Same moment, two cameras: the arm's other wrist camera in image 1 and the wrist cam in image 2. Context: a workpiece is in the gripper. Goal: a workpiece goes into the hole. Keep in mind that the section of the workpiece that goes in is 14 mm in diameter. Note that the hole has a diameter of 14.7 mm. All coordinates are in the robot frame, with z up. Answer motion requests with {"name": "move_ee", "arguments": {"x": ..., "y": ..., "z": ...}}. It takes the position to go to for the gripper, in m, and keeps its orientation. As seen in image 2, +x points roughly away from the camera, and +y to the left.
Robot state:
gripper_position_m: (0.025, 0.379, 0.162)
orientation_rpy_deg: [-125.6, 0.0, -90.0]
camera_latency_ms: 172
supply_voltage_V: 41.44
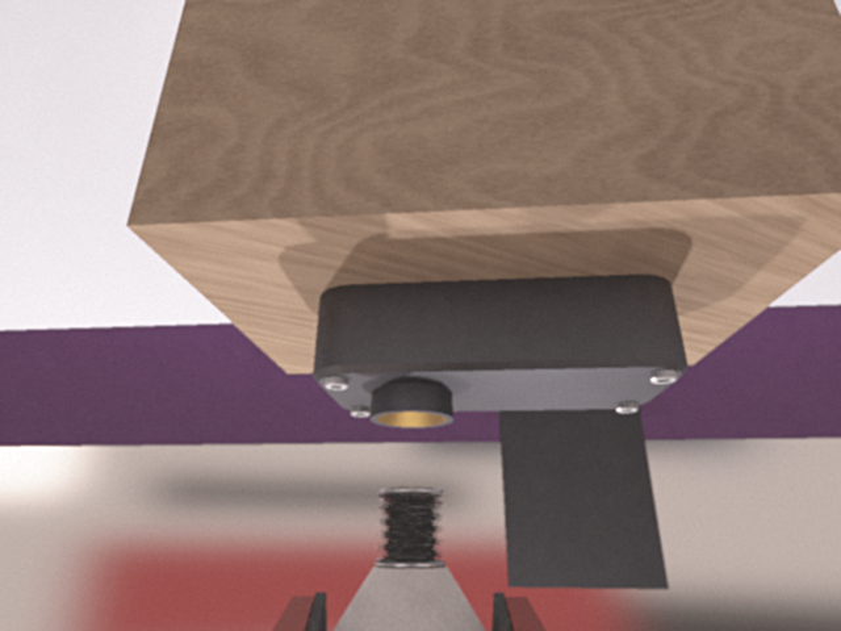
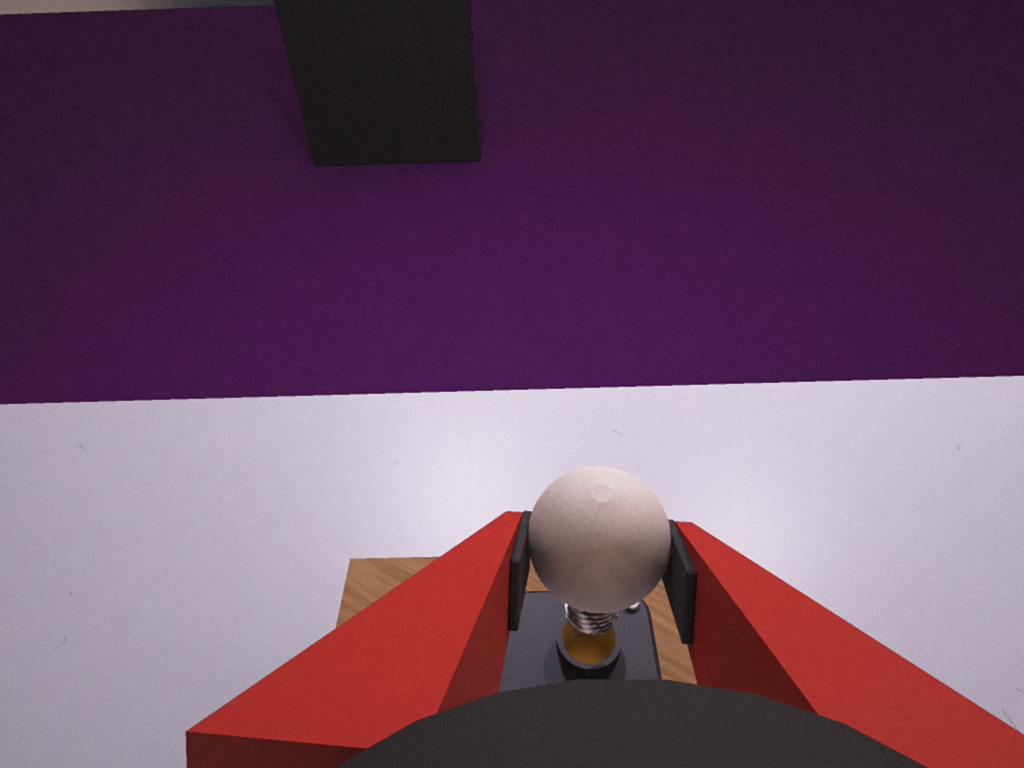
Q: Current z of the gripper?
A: 0.162
